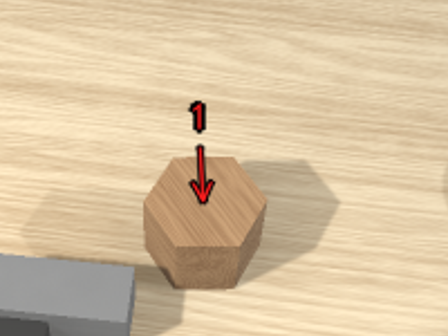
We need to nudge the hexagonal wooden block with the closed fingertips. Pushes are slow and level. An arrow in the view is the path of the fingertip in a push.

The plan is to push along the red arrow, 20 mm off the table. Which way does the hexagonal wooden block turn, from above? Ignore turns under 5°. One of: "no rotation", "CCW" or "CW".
no rotation
